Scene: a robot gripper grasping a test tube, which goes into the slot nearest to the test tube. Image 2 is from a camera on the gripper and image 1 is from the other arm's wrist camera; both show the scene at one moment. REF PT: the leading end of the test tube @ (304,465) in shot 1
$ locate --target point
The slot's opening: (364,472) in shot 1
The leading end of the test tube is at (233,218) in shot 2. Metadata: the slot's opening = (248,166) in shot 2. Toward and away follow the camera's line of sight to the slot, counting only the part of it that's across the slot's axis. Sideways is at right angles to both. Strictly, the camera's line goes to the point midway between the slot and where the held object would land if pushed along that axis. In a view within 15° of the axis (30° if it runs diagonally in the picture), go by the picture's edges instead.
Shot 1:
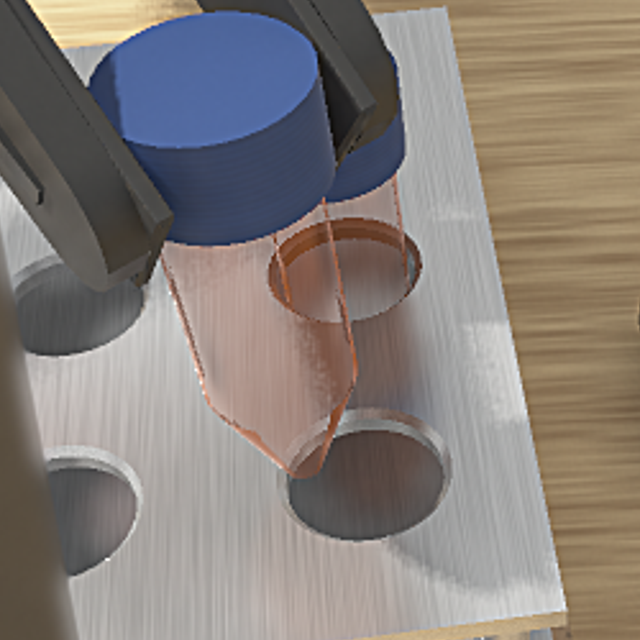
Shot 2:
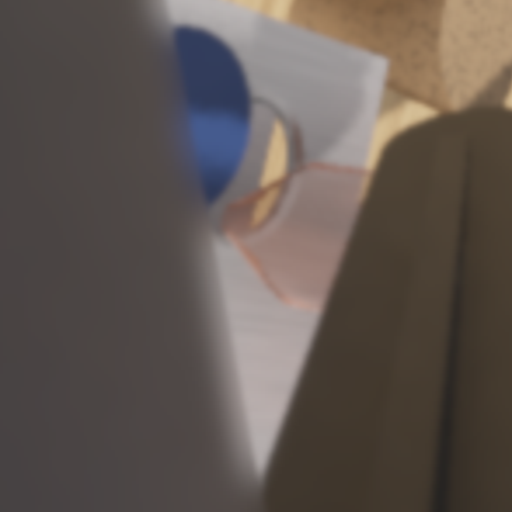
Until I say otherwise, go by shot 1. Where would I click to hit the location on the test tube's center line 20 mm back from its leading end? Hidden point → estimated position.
(266,322)
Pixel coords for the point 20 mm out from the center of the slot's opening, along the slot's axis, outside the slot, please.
(338,331)
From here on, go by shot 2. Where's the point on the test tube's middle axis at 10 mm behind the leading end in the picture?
(290,229)
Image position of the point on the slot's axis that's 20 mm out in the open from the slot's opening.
(366,180)
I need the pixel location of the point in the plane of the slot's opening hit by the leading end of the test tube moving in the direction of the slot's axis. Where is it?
(228,218)
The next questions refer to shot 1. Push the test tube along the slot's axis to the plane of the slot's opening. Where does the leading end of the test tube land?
(305,471)
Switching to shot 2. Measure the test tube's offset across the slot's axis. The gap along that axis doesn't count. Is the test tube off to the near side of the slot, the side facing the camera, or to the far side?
near
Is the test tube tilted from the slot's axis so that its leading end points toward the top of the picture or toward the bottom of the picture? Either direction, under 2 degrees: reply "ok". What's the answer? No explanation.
ok
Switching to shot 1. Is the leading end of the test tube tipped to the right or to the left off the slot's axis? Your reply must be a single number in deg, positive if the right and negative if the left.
1
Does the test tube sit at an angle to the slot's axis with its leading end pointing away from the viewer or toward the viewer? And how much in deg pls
0 degrees
